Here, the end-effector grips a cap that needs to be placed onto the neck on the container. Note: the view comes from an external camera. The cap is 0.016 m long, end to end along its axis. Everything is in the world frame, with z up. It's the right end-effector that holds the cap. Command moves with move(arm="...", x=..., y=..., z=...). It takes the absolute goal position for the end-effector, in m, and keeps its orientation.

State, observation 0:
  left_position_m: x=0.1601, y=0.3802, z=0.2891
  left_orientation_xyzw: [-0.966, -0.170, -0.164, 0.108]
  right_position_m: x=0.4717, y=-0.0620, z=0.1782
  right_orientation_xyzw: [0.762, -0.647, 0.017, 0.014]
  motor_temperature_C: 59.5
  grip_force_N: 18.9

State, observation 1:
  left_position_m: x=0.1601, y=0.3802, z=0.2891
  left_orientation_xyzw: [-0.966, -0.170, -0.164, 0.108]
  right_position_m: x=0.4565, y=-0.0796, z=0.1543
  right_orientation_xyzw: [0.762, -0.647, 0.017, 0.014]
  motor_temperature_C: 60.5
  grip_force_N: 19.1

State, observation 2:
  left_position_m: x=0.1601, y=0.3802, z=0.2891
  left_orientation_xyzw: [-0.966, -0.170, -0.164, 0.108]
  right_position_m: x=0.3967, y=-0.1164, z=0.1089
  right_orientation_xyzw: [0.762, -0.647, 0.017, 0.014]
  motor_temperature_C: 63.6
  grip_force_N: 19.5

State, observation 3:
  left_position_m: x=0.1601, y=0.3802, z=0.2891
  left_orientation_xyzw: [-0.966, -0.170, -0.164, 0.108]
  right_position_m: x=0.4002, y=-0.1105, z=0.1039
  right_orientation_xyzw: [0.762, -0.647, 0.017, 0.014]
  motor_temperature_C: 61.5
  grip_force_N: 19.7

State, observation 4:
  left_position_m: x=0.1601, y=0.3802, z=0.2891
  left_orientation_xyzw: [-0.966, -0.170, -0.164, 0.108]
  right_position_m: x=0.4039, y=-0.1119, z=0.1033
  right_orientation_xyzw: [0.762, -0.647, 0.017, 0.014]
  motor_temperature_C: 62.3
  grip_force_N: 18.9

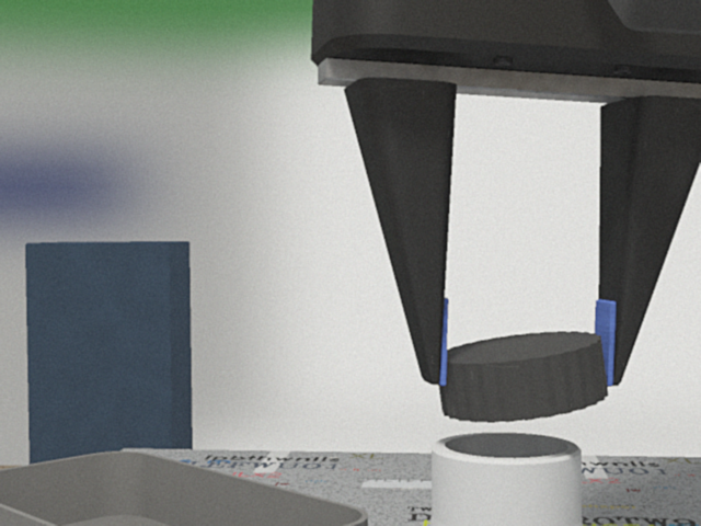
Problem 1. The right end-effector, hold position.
move(arm="right", x=0.4039, y=-0.1119, z=0.1033)
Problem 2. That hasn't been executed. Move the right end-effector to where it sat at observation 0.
move(arm="right", x=0.4717, y=-0.0620, z=0.1782)
